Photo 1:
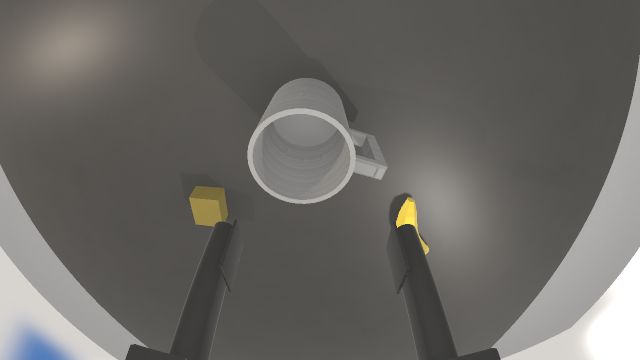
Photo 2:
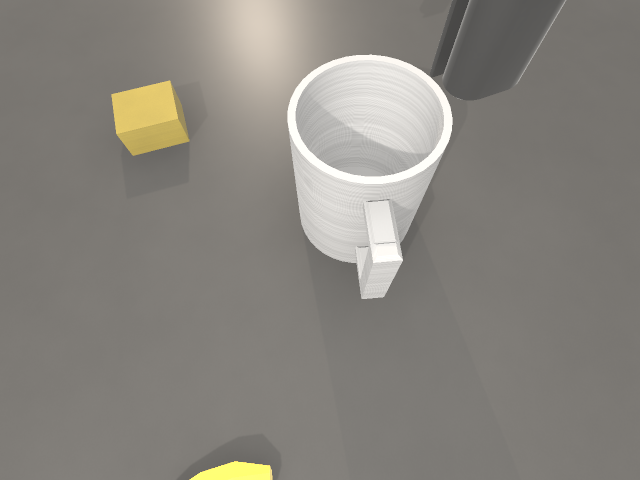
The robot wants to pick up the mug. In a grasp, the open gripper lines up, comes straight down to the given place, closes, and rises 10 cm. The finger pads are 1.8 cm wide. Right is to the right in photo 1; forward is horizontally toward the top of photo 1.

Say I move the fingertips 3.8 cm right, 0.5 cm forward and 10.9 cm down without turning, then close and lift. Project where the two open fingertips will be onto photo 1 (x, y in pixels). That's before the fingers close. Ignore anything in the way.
(319, 130) and (405, 133)

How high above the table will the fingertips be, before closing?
4.4 cm

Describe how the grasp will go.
It's held firmly, and lifts cleanly.

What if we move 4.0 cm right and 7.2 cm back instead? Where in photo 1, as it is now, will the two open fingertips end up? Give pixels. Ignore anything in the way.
(324, 310) and (425, 304)

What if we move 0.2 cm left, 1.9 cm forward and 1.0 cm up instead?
(222, 216) and (397, 218)

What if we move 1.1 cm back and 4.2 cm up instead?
(226, 323) and (401, 325)

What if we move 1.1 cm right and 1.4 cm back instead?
(267, 254) and (404, 253)

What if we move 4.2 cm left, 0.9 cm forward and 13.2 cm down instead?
(229, 118) and (307, 117)

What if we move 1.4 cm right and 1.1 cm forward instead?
(267, 216) and (422, 216)

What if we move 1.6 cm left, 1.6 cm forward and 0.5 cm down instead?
(203, 200) and (356, 203)

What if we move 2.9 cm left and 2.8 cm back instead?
(202, 266) and (327, 273)
